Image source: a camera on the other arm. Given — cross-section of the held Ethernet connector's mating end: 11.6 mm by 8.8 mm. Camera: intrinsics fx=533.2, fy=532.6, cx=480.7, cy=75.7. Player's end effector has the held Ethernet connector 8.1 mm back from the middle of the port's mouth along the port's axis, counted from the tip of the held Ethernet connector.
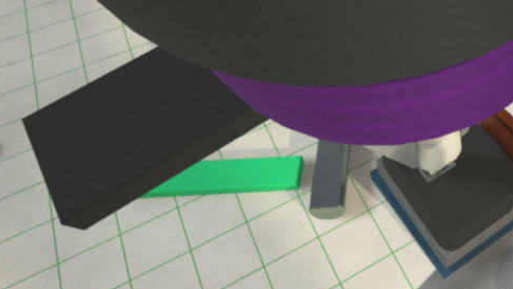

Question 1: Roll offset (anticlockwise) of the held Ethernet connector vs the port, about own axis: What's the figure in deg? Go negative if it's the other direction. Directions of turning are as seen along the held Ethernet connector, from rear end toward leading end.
-1

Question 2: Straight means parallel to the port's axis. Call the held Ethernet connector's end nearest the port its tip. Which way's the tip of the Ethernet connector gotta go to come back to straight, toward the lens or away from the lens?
Toward

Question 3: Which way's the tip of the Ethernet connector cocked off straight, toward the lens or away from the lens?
Away

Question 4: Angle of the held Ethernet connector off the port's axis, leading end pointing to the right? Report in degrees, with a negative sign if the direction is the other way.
5

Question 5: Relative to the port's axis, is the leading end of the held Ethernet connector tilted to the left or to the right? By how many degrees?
5° right

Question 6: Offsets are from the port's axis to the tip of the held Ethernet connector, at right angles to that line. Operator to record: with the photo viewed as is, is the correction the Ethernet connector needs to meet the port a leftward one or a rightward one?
Leftward

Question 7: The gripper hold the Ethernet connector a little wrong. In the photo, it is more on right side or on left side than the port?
Right side

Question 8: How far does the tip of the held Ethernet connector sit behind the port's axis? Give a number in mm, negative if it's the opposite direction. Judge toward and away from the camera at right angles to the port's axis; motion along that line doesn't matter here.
-1.6

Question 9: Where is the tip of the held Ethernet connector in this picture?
(439, 160)

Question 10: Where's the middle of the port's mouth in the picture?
(436, 165)

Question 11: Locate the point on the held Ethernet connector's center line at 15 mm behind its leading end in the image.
(436, 148)

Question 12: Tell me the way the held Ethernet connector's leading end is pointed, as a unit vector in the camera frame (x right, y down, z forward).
[0.00, 0.42, 0.91]

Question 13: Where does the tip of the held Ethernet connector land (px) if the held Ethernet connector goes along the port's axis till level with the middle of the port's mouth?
(439, 169)
